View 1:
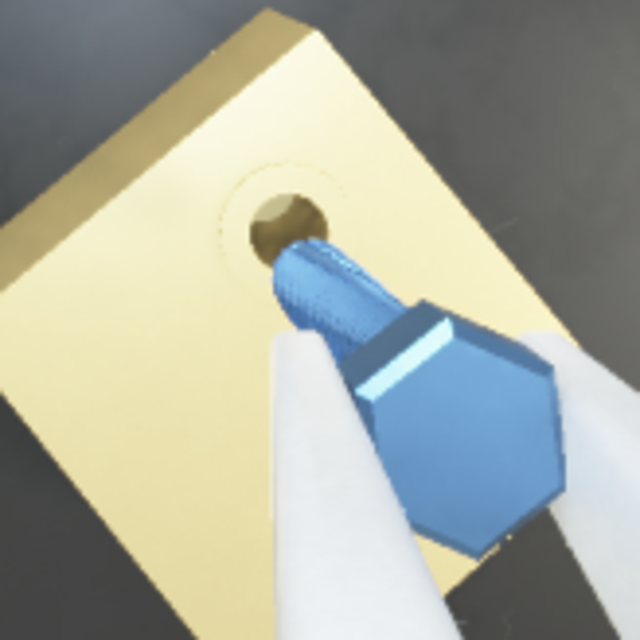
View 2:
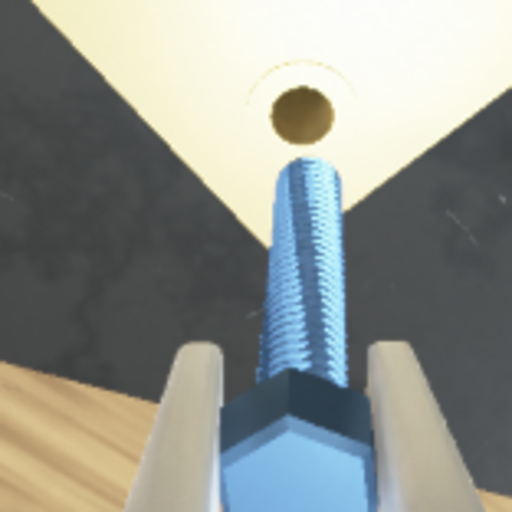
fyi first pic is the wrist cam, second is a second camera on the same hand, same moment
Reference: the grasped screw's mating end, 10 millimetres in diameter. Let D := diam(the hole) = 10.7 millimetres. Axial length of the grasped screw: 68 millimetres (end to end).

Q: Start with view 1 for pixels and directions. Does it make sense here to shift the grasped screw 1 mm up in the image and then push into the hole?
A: No. Swing the grasped screw's tail end 2.8° left, pivoting on its tip. Then make that move, and push it straight in.
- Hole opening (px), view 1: (289, 233)
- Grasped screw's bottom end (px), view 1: (312, 280)
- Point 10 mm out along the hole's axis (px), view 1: (297, 247)
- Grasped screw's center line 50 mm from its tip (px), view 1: (411, 385)
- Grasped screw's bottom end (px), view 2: (309, 184)
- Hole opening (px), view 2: (302, 116)
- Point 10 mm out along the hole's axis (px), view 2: (304, 140)
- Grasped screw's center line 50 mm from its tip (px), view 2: (301, 389)
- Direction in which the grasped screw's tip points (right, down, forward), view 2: [0.03, -0.37, 0.93]
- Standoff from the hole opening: 27 mm
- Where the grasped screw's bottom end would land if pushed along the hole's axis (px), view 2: (303, 112)
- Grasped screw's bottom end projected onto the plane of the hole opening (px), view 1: (287, 238)
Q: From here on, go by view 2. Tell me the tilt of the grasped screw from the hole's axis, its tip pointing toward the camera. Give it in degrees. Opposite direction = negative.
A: 1.3
